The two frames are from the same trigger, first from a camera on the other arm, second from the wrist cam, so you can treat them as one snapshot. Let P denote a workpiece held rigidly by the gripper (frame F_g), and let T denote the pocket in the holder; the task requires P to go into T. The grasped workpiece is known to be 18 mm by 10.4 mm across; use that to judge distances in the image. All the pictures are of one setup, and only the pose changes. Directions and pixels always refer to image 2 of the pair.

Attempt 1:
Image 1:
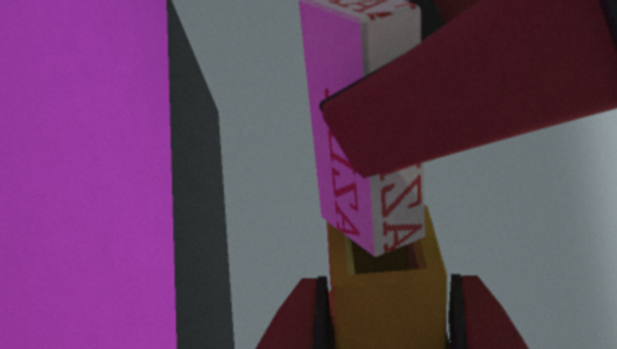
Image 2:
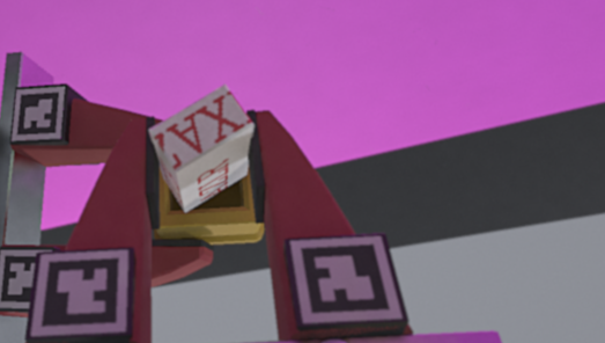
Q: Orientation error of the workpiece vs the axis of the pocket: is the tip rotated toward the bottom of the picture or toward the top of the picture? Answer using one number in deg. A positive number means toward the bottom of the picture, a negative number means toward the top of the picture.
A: 1
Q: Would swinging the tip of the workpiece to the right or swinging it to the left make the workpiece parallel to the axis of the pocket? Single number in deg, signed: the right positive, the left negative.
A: 0
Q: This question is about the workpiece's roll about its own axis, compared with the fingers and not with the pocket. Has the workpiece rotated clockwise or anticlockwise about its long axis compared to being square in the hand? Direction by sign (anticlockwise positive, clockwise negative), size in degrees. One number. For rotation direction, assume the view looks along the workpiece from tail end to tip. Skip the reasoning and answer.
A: 29
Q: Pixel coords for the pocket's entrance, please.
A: (205, 186)
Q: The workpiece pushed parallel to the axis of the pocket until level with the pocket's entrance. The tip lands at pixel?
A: (205, 179)

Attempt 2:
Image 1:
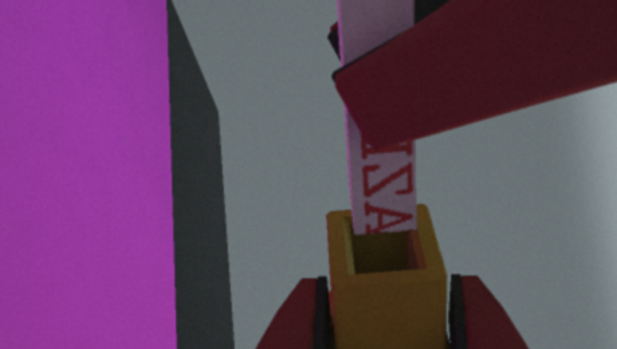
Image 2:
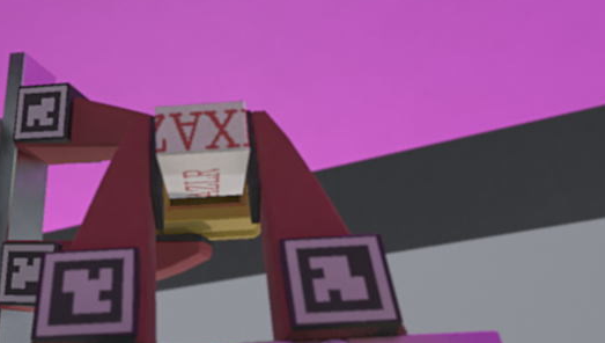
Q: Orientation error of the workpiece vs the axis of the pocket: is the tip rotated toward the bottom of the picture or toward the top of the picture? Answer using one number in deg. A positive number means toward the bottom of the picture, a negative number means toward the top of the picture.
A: 0
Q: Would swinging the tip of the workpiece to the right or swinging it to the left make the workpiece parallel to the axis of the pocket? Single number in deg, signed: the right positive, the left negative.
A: 0
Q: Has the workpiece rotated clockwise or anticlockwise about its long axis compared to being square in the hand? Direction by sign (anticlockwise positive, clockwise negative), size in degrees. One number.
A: 0
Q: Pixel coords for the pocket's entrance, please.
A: (204, 182)
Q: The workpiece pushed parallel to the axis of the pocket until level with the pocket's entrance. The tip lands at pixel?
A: (204, 182)

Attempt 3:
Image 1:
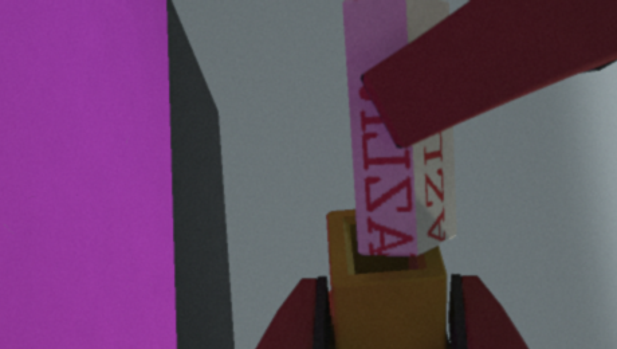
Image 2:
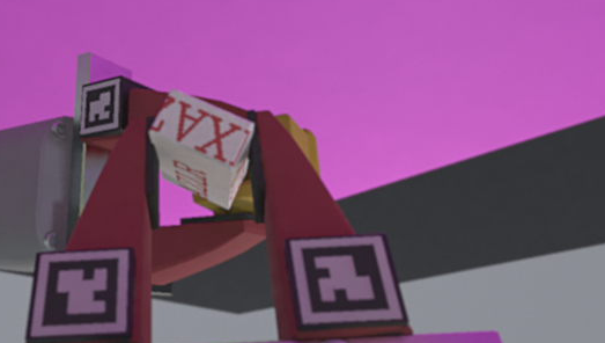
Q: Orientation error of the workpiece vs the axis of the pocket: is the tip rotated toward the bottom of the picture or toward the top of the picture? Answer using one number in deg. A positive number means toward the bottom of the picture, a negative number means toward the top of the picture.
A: 1
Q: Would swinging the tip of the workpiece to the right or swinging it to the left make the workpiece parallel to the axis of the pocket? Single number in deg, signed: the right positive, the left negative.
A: 21
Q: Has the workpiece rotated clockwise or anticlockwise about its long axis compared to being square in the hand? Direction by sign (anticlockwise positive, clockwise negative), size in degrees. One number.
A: -29
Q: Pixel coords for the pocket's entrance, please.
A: (240, 158)
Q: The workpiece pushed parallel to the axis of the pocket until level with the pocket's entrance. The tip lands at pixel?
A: (209, 179)

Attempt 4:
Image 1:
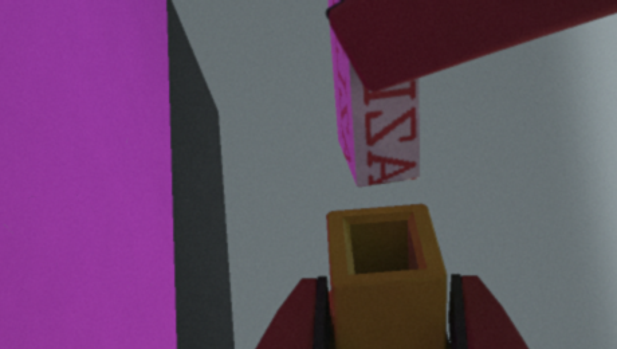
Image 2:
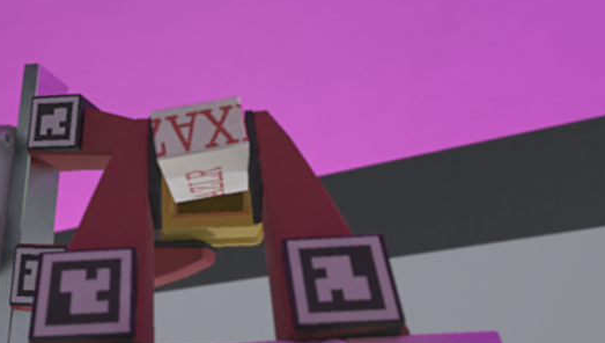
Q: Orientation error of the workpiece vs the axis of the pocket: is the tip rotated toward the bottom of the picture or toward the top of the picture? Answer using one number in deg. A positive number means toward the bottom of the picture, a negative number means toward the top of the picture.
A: 0
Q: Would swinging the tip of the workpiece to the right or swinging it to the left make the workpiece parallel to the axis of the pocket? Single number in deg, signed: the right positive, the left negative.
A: -1
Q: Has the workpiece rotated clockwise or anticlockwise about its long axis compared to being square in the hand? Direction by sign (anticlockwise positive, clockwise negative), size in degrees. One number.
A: 6
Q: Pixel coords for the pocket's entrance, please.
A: (209, 191)
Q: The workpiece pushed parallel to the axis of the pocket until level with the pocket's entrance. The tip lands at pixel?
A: (209, 190)

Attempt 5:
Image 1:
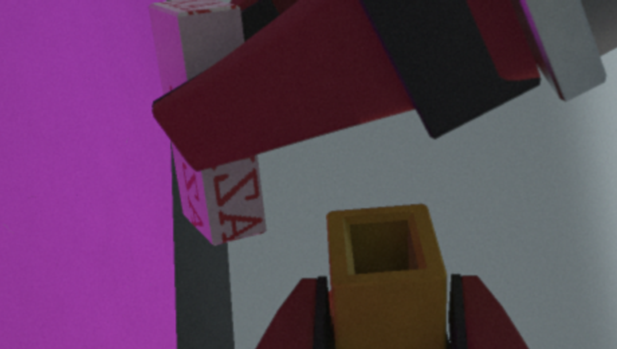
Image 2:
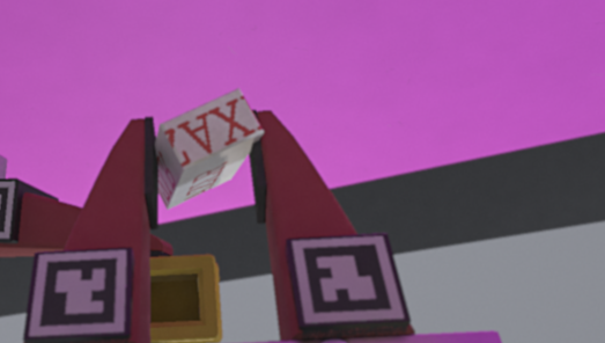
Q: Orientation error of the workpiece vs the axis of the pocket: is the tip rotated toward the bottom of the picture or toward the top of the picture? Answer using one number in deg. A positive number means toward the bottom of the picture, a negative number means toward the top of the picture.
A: 0
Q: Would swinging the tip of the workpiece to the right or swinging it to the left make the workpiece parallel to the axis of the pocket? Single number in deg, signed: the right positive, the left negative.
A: 7
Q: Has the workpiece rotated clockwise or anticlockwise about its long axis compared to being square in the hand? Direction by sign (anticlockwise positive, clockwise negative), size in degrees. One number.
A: 24
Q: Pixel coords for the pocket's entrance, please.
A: (160, 298)
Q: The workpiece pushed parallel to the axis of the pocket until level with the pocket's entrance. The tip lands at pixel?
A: (189, 177)
